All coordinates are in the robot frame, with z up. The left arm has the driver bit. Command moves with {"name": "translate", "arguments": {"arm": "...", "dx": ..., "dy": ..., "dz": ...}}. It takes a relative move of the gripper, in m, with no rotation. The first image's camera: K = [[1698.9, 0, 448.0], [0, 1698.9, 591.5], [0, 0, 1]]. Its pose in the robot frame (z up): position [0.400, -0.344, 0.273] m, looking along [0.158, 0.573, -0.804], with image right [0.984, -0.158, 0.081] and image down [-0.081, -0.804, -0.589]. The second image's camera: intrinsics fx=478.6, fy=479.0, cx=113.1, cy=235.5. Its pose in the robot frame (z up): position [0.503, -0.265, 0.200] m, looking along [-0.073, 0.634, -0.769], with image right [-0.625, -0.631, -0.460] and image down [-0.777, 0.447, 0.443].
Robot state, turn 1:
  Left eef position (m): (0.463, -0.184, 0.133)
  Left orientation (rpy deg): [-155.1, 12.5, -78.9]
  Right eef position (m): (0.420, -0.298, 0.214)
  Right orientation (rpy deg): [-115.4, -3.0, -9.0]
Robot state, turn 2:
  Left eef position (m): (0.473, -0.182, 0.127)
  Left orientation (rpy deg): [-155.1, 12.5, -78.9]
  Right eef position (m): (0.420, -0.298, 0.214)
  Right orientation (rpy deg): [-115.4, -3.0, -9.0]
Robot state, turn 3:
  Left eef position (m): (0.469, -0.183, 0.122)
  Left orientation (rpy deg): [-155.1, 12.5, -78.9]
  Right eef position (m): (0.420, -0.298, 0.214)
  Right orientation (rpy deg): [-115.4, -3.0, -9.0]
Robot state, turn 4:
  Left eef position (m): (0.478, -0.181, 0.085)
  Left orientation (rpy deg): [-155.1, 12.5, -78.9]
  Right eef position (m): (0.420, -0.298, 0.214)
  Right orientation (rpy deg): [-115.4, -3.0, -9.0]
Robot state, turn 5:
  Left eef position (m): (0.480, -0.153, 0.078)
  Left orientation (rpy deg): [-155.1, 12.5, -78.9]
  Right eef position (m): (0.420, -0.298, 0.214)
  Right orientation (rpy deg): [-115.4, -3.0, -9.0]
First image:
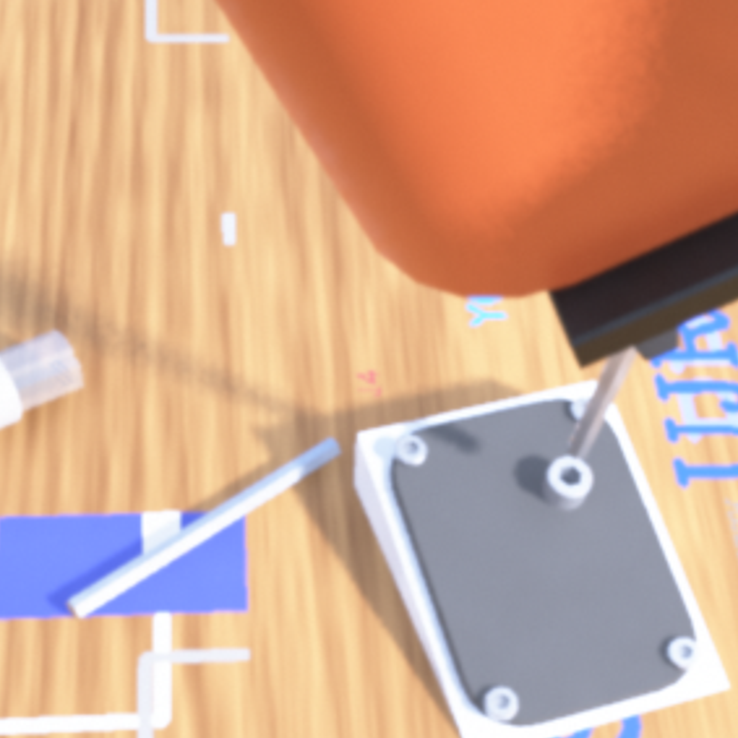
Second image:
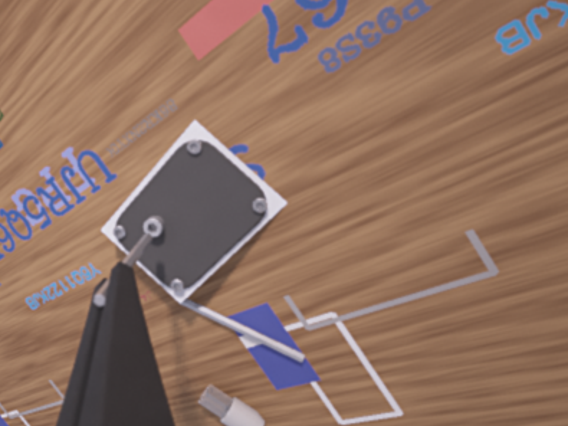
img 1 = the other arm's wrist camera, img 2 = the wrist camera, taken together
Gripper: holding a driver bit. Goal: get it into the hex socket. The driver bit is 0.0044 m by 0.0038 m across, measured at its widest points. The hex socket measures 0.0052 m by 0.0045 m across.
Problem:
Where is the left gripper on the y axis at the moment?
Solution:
-0.153

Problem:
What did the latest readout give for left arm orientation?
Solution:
[-155.1, 12.5, -78.9]

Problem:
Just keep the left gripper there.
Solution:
{"name": "translate", "arguments": {"arm": "left", "dx": 0.000, "dy": 0.000, "dz": 0.000}}

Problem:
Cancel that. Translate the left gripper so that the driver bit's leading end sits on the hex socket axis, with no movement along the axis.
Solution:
{"name": "translate", "arguments": {"arm": "left", "dx": 0.001, "dy": 0.000, "dz": 0.000}}
